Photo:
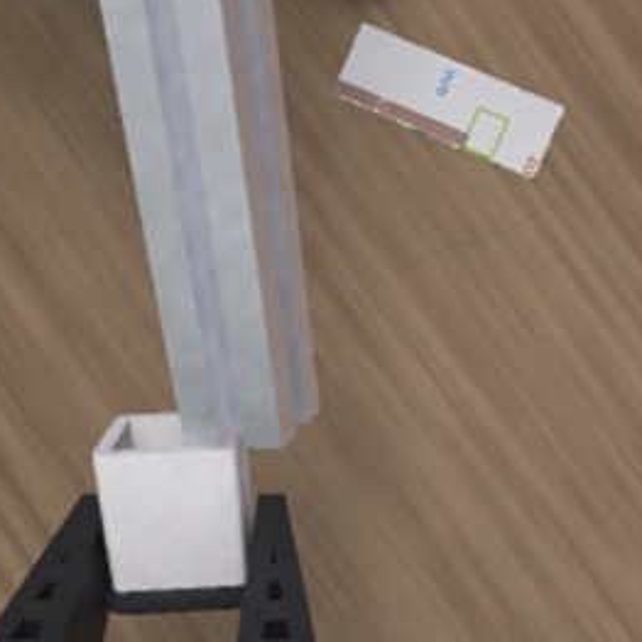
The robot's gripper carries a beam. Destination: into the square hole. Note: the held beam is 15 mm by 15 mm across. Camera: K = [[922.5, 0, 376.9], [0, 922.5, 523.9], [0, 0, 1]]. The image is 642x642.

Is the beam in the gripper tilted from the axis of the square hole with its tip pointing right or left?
Right

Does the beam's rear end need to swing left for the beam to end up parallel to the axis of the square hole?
No

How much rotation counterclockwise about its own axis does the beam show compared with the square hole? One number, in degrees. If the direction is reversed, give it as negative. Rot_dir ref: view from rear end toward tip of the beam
-21

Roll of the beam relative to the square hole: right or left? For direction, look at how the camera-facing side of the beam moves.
Left

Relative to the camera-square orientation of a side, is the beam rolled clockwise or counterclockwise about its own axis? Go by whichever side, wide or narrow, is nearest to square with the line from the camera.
Clockwise

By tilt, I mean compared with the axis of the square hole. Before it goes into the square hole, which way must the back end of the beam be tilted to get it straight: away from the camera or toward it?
The back end must be tilted 2° away from the camera.

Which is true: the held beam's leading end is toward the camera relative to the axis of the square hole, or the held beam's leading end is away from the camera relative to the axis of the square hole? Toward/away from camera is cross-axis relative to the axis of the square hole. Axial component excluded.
Toward

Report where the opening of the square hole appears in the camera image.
(172, 431)

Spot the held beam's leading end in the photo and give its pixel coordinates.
(254, 427)

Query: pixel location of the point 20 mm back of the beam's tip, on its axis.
(233, 289)

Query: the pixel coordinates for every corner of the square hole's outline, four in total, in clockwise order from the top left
(129, 418), (229, 414), (220, 445), (109, 450)

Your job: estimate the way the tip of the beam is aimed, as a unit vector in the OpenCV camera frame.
[0.08, 0.89, 0.45]

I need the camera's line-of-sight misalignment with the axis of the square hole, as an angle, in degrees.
73

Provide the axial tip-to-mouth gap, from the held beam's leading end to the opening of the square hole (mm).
0.9

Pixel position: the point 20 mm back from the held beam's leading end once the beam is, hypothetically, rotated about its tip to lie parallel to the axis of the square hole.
(242, 287)

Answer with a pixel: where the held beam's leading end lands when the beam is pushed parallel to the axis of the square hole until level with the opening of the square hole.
(254, 433)

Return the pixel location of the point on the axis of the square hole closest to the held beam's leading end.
(171, 425)
